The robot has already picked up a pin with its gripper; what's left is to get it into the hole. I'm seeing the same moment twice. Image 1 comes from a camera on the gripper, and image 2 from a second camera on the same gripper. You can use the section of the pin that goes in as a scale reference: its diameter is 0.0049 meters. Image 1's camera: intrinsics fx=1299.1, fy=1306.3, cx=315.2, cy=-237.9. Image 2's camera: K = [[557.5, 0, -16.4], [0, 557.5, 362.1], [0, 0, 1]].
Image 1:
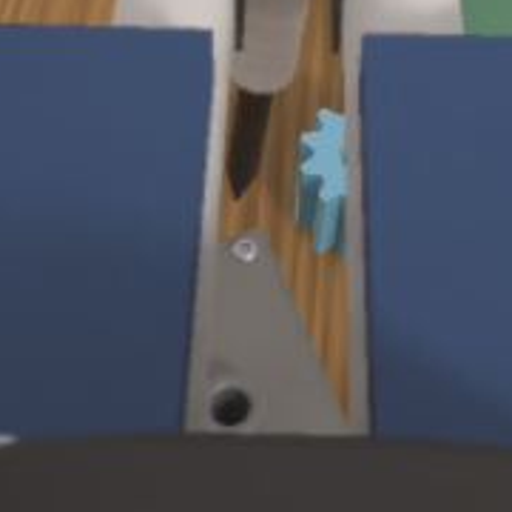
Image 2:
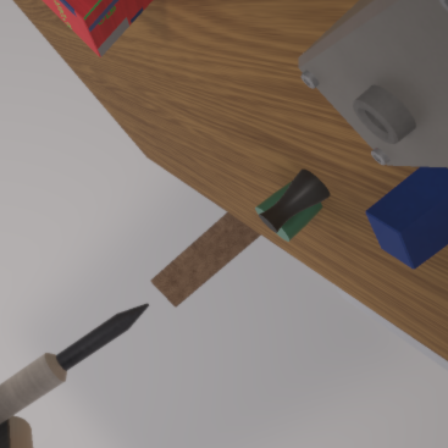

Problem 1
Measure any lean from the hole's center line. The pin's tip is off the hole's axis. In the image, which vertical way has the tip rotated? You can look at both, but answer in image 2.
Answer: Down
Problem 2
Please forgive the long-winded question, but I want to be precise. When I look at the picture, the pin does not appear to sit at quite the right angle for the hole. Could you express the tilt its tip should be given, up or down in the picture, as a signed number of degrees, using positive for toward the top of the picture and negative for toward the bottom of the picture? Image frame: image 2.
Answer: +6.2°
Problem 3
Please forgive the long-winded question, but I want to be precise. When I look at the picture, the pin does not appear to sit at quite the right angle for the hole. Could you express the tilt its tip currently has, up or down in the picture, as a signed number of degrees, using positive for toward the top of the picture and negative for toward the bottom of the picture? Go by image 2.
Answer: -6.2°
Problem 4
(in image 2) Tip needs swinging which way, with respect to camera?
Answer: Toward the camera.
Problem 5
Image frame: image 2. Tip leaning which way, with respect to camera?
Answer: Away from the camera.
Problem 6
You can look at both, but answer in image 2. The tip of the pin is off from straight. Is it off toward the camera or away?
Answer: away
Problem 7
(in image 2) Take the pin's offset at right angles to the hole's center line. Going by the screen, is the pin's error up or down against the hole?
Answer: The error is up on the screen.
